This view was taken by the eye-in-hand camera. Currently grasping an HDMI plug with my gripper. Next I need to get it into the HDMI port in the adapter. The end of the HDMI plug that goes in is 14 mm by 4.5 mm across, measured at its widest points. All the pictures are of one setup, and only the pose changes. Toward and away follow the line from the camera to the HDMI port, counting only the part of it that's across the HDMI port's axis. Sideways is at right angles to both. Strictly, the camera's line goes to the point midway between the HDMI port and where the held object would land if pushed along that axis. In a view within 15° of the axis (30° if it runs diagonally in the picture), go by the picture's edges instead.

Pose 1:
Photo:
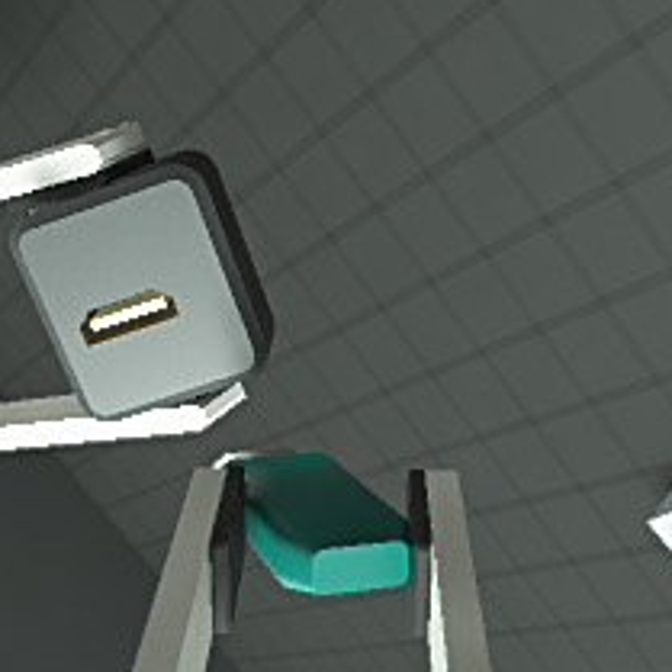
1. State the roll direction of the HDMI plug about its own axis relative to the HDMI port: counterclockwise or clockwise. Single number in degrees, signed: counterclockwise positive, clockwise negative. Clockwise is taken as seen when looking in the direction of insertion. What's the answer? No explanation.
-20
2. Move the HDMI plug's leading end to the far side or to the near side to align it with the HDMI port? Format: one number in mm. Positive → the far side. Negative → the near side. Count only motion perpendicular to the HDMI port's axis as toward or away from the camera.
-12.7
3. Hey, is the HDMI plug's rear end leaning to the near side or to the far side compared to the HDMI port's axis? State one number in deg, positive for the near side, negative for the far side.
14
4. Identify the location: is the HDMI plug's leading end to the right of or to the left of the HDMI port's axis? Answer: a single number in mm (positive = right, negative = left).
25.5
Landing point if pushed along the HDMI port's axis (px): (261, 458)

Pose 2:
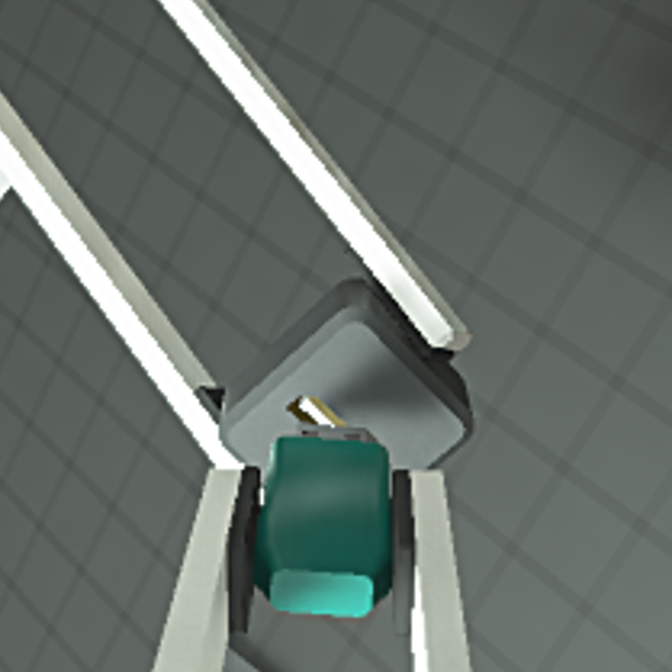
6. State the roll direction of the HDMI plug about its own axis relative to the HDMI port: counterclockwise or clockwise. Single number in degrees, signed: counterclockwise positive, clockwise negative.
42
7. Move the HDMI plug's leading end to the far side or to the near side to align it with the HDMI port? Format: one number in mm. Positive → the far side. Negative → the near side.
2.7
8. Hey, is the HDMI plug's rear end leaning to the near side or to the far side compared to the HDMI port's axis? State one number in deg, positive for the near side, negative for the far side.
3
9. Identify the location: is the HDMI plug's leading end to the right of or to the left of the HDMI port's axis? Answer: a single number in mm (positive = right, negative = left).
0.3
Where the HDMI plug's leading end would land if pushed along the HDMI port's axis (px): (331, 413)

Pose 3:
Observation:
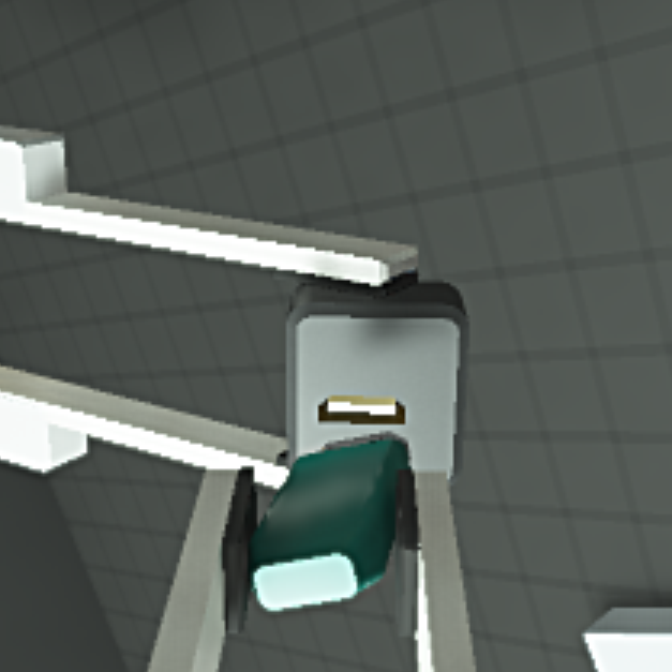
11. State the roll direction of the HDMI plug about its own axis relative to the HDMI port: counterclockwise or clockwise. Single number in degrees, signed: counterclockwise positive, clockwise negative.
15
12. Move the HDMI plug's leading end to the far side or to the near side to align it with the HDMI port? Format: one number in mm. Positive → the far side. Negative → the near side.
1.7
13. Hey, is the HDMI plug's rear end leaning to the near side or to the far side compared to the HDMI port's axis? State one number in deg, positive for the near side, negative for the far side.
4
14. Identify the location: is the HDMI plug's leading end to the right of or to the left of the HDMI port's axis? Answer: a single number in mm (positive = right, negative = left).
0.1
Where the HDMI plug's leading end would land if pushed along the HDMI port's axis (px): (361, 400)

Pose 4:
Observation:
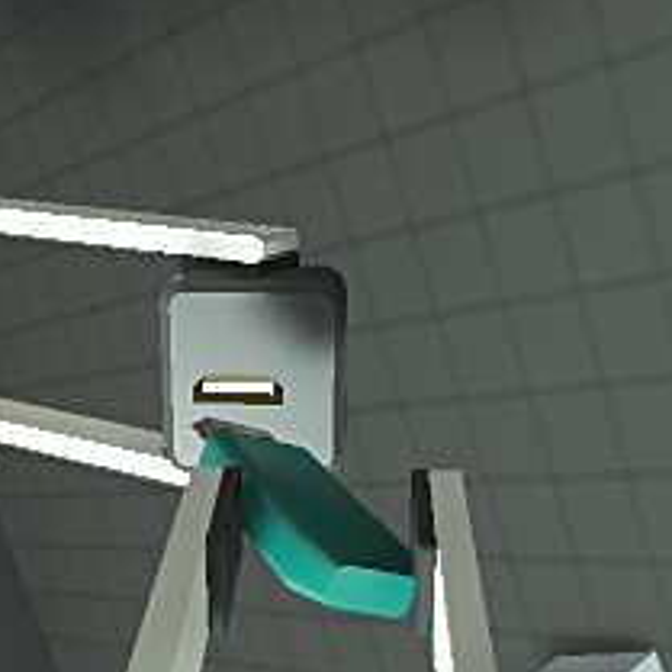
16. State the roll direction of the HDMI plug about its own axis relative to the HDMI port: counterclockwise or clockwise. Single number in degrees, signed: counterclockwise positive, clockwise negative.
-21
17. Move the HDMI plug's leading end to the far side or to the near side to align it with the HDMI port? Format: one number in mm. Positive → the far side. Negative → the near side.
-1.0
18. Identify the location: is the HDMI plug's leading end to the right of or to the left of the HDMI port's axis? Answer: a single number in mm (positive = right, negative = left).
1.5
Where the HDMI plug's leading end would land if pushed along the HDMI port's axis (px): (244, 398)

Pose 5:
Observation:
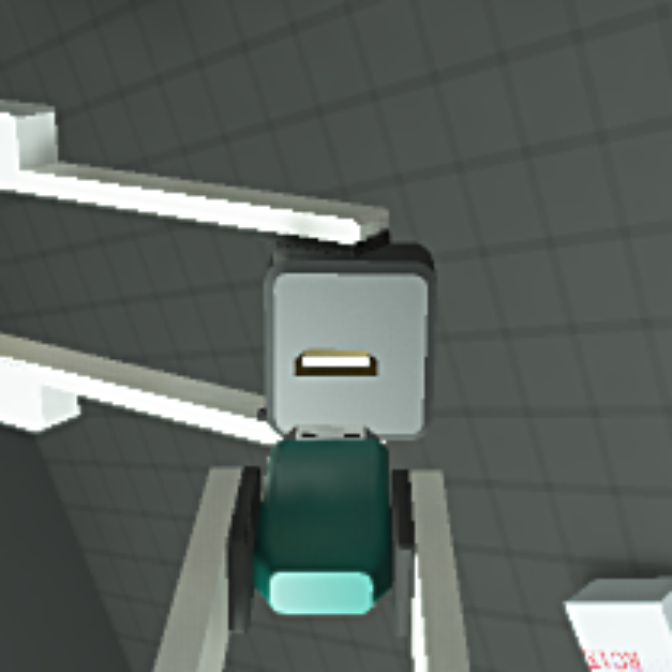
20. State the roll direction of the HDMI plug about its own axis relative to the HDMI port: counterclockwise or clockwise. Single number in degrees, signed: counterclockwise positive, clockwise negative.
0
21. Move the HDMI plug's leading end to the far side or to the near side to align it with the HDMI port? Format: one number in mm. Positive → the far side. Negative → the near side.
0.0
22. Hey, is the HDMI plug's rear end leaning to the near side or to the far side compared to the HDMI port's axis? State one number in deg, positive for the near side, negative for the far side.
0
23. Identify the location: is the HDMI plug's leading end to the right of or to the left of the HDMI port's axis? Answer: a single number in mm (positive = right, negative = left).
0.0
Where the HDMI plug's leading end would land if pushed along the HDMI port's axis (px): (335, 362)

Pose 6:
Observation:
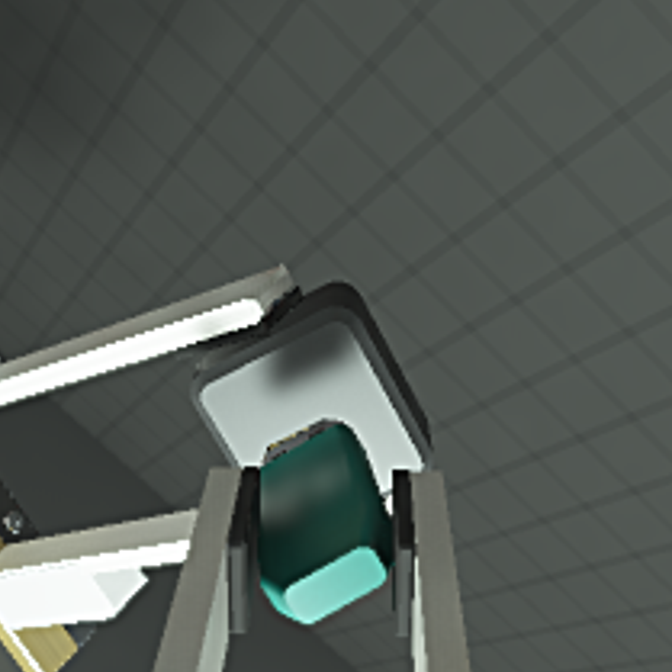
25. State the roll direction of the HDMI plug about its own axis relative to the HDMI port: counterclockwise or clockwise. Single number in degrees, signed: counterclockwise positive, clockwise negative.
1
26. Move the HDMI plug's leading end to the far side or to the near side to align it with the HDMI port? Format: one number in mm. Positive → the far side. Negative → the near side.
4.5
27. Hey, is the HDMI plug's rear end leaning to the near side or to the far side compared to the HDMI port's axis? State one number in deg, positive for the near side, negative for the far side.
4
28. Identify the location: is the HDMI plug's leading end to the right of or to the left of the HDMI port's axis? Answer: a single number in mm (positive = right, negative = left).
0.0
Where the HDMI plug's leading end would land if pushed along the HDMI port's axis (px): (306, 418)

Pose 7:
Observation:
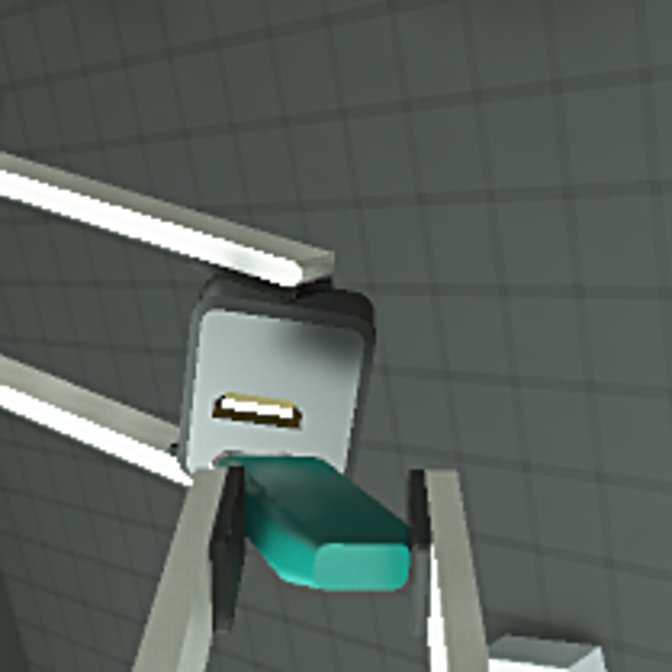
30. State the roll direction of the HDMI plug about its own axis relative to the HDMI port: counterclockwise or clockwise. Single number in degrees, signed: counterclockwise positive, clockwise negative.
0
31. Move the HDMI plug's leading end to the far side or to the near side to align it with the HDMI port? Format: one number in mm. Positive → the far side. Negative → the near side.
-0.8
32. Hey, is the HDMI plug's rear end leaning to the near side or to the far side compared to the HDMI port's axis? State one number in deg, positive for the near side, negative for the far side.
12
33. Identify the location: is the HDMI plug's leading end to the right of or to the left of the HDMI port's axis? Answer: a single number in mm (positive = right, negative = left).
1.4
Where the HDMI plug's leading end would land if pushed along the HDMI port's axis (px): (265, 416)

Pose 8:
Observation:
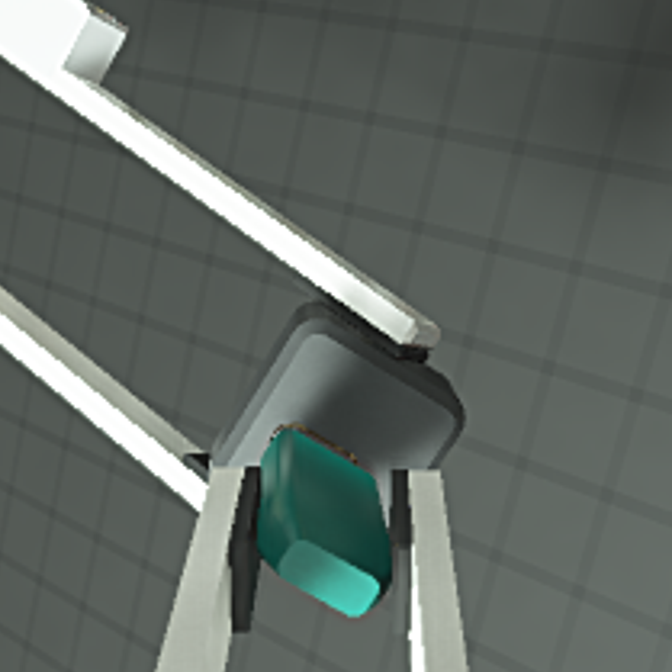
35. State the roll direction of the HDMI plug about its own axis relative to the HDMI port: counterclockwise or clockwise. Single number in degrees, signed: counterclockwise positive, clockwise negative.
0
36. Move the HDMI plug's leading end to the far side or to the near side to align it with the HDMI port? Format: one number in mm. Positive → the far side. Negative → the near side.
0.0
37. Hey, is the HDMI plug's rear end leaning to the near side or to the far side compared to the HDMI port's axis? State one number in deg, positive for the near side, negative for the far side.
0
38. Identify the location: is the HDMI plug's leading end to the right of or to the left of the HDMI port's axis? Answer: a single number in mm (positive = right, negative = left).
-0.1
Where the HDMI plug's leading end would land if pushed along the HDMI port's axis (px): (317, 452)
